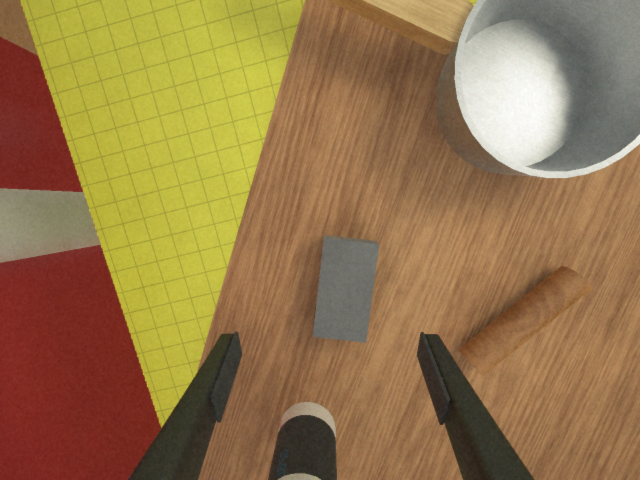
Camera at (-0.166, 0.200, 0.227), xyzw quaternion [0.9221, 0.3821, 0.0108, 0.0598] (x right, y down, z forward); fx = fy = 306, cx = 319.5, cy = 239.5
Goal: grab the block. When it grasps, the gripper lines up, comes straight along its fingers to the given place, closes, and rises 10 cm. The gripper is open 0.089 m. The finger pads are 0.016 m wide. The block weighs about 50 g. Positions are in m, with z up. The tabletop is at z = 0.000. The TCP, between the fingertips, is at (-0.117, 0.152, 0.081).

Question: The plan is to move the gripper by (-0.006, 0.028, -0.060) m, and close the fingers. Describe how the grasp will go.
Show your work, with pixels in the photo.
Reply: Open fingertips: (286, 270) and (416, 270)
Their height above the table: 0.020 m
Way in: clear.
The fingers overlap it by 0.003 m from their tips.
Width at the pads: 0.039 m
Once gripped, the pads press on it about 15° from head-on.
Weight: about 50 g
Center of mass: (344, 287)
The pads can hold that.
Answer: It's held firmly, and lifts cleanly.

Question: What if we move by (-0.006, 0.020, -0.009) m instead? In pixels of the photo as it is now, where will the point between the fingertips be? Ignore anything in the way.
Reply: (348, 301)

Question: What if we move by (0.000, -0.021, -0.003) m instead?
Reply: (299, 367)
